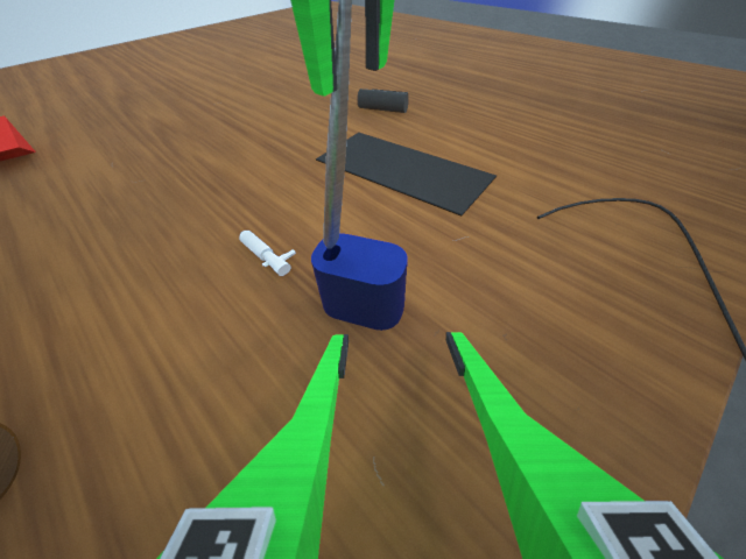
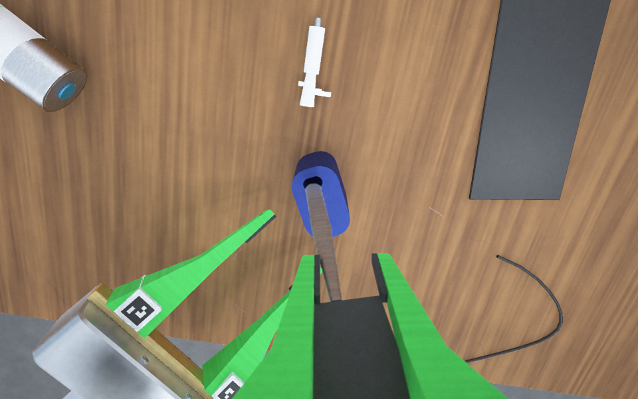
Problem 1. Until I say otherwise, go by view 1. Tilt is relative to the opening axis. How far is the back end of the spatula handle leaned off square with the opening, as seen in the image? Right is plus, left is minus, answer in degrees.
10°
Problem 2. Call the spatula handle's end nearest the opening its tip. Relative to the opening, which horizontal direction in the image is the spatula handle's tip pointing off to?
Left
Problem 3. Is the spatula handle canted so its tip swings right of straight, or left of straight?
Left
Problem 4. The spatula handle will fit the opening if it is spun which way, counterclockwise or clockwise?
counterclockwise
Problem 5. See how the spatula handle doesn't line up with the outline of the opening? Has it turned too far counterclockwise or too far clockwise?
clockwise
